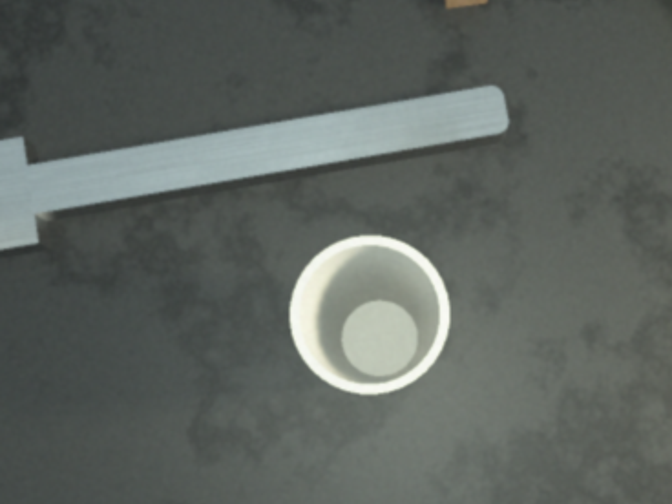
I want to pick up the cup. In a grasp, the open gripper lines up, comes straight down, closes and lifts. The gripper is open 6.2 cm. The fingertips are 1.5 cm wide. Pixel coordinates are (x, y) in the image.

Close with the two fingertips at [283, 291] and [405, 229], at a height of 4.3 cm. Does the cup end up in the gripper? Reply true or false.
false
